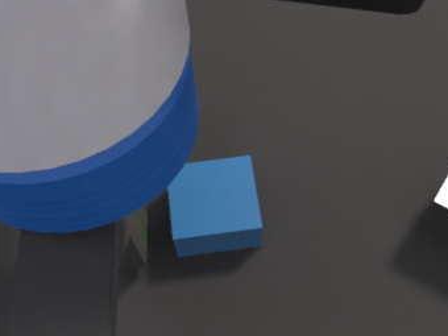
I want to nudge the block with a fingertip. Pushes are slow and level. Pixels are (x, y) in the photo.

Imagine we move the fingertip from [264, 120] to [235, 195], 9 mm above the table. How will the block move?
It slides, and turns clockwise by about 35° (seen from above).
